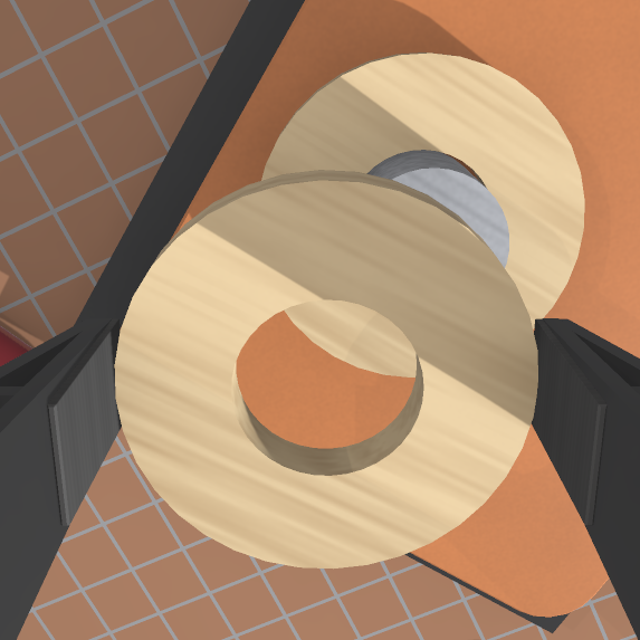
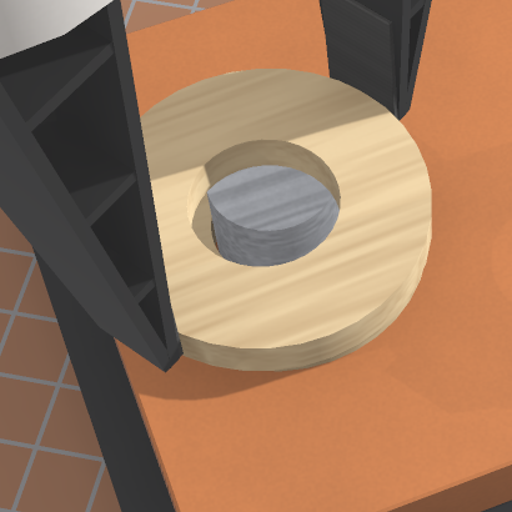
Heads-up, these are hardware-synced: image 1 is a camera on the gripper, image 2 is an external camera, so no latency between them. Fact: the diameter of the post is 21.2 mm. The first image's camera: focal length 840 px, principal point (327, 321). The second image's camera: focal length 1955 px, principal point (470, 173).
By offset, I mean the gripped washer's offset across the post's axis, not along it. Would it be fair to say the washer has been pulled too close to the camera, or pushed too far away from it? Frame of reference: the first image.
pushed
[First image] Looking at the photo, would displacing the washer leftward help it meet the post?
No
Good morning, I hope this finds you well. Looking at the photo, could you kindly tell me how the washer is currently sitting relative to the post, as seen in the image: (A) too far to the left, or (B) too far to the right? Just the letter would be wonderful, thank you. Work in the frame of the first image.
A
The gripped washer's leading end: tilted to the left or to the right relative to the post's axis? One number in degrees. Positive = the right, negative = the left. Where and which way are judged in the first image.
-1
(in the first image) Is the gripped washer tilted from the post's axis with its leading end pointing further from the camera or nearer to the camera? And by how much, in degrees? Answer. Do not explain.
nearer, 1°
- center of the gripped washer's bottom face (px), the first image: (326, 368)
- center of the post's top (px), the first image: (430, 247)
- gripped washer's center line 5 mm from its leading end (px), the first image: (327, 384)
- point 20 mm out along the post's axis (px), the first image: (451, 289)
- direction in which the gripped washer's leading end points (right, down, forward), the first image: [-0.02, -0.34, 0.94]
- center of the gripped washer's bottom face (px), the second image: (266, 226)
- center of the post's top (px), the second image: (271, 175)
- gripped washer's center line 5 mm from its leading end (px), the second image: (264, 208)
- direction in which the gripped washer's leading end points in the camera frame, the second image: [-0.03, 0.57, 0.82]
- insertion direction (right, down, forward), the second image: [0.00, 0.56, 0.83]
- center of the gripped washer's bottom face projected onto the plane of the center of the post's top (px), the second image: (274, 273)
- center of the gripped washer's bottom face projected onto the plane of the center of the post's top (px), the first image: (326, 332)
